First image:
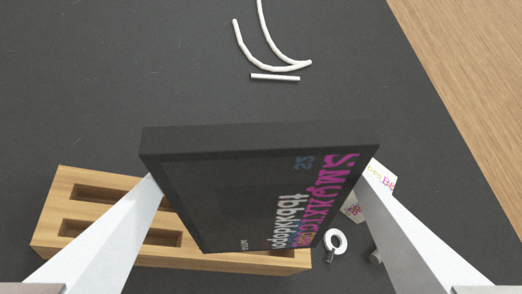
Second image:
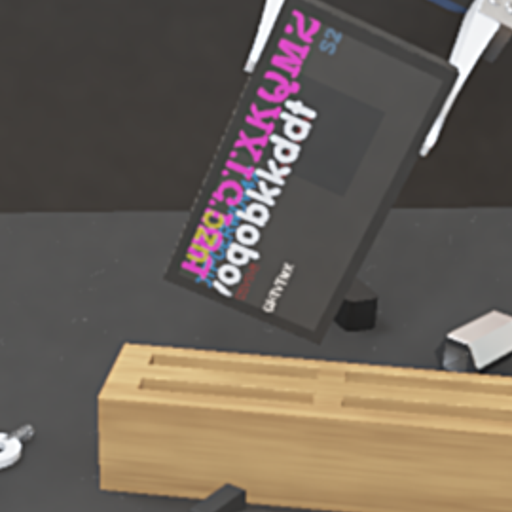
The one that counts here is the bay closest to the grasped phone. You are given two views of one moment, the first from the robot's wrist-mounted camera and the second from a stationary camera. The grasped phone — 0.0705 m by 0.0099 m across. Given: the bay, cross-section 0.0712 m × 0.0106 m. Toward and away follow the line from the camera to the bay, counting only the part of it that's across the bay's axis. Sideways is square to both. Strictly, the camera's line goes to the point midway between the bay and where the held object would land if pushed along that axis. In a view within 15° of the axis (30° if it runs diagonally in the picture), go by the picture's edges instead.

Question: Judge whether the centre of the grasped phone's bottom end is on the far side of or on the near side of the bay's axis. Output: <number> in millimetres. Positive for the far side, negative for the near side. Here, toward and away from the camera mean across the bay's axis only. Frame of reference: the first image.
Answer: -4.2
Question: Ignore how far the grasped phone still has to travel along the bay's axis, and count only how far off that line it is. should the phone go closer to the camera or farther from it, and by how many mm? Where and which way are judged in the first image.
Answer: farther from the camera, 4.2 mm
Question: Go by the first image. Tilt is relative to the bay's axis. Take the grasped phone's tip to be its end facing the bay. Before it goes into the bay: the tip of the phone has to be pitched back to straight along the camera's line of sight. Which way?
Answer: Toward the lens
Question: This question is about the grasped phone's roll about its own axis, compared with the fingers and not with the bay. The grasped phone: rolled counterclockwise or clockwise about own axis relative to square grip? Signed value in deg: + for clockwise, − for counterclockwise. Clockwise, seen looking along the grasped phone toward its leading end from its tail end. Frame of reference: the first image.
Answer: -3
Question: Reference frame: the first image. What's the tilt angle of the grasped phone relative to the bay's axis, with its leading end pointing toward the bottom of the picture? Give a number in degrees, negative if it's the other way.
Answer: 12
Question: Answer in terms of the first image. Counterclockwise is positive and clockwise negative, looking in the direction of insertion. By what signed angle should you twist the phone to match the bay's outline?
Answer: -3°
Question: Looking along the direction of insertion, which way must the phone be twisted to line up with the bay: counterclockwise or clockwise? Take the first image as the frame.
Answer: clockwise
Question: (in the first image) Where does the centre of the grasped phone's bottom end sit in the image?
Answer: (259, 243)
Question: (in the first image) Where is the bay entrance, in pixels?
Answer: (249, 246)
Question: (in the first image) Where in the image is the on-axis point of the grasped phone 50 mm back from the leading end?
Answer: (259, 217)
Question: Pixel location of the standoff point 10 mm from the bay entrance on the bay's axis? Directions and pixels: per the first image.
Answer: (254, 243)
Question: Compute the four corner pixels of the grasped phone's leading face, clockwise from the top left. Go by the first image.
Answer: (203, 238), (313, 232), (315, 248), (203, 254)
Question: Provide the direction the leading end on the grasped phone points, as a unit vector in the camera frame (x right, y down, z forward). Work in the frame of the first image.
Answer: [-0.01, 0.51, 0.86]
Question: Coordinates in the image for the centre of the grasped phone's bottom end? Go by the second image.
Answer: (243, 307)
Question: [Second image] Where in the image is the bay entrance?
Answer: (234, 365)
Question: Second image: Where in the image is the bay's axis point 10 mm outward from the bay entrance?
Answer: (234, 344)
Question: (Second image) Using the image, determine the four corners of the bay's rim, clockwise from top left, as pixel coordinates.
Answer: (153, 353), (318, 367), (316, 378), (148, 364)
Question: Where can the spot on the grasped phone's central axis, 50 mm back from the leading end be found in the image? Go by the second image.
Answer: (292, 204)
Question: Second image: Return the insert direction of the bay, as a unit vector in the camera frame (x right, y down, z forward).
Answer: [-0.05, 0.87, 0.48]
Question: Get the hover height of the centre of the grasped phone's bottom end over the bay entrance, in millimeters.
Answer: 25.6 mm
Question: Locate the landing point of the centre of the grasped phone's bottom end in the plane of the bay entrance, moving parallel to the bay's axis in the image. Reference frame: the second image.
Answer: (241, 362)
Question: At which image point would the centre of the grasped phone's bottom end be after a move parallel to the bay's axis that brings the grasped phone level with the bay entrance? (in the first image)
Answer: (245, 251)
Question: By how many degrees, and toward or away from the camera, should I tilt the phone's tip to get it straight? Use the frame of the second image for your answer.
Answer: 4 degrees, toward the camera.
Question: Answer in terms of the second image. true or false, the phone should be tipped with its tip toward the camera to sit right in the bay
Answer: true
